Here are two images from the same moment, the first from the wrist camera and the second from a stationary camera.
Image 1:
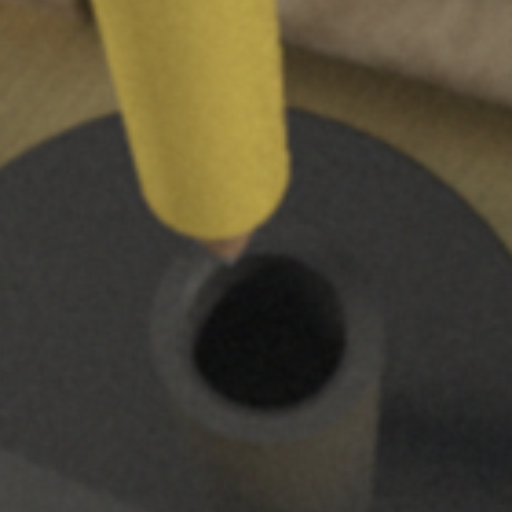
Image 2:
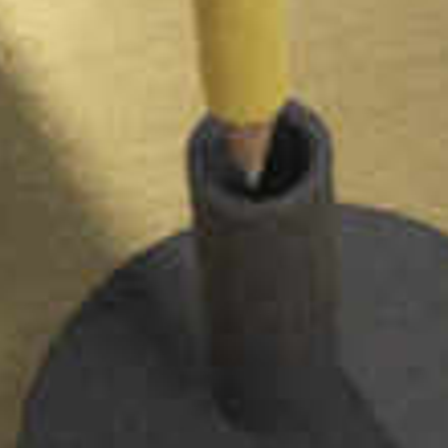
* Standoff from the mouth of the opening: 2 mm
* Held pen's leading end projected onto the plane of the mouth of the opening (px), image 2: (252, 191)
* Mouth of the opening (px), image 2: (259, 153)
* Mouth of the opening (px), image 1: (266, 327)

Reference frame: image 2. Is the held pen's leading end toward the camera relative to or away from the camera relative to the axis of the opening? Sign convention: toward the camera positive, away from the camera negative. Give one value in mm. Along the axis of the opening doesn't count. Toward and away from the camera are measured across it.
+5

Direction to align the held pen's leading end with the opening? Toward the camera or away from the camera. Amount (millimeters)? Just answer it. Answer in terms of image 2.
5 mm away
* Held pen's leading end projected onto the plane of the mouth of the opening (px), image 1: (230, 268)
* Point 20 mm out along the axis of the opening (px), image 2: (252, 53)
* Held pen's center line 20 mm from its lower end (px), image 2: (244, 80)
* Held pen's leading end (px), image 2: (252, 181)
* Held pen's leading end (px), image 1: (229, 259)
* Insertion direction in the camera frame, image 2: [-0.06, 0.65, 0.75]
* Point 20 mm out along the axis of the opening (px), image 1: (255, 239)

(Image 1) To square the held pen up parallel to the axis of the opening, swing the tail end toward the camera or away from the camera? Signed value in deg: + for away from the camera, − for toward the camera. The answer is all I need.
0

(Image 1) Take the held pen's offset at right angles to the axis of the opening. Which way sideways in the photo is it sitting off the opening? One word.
left
